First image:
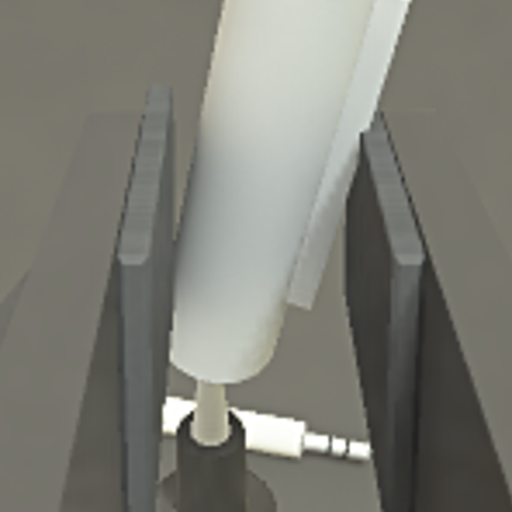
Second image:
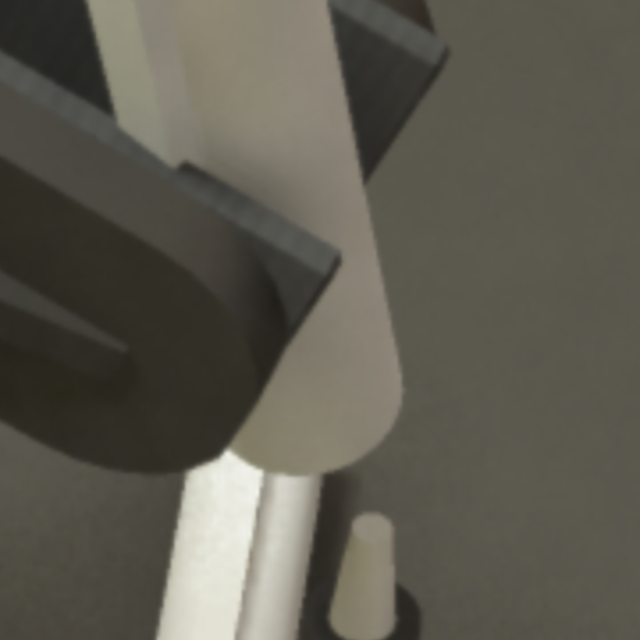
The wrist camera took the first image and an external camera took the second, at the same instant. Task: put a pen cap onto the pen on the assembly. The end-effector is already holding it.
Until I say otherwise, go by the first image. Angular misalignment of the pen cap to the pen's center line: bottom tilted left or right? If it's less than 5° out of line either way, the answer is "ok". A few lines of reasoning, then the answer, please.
Bottom at (216, 335)
30 mm back along its center line: (269, 127)
If it were straight, that would be at (213, 90)
The difference has a component of 54.1 px right
At about 11.41 px/mm, that's 54.1 / 11.41 = 4.7 mm
Its top leans asin(4.7 / 30) = 9° that way, so its bottom points left
Answer: left
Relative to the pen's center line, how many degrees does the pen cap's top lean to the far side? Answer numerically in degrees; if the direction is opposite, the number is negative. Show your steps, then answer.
If it were straight, the pen cap would be seen about 46° from end-on
It's seen about 38° from end-on
Its top leans 46 - 38 = 8° to the near side, so its bottom points to the far side
Answer: -8
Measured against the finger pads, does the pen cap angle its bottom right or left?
left
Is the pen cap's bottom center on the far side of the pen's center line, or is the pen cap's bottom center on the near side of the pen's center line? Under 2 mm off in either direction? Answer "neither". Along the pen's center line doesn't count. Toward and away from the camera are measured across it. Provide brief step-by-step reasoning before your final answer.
The first image: bottom at (216, 335), pen at (210, 376)
The second image: bottom at (307, 400), pen at (372, 528)
Let g be the gap along the axis, d the offset away from the first image's camera, and s the offset to the right in the first image
s ≈ 0.7 mm
In the first image it looks 4.0 mm out along the axis: 0.7 g + 0.71 d = 4.0
In the second image it looks -4.9 mm across the axis (right is positive): 0.97 d - 0.25 s = -4.9
Solving: g = 10.7 mm, d = -4.9 mm
Answer: near side
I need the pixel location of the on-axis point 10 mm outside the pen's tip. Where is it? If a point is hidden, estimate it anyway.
(209, 307)
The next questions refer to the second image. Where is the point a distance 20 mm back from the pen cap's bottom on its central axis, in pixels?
(262, 199)
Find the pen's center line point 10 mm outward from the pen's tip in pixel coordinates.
(383, 421)
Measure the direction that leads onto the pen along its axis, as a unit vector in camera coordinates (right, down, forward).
[-0.02, 0.61, 0.79]
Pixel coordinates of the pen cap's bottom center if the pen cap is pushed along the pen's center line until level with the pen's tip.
(296, 514)
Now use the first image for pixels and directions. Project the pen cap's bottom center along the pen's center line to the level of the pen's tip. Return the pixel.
(217, 409)
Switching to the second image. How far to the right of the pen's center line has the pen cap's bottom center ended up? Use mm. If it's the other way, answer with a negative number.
-4.8
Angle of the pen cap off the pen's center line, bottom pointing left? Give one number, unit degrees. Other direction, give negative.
-11
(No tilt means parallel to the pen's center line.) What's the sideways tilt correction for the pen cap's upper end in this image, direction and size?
Right, 11°
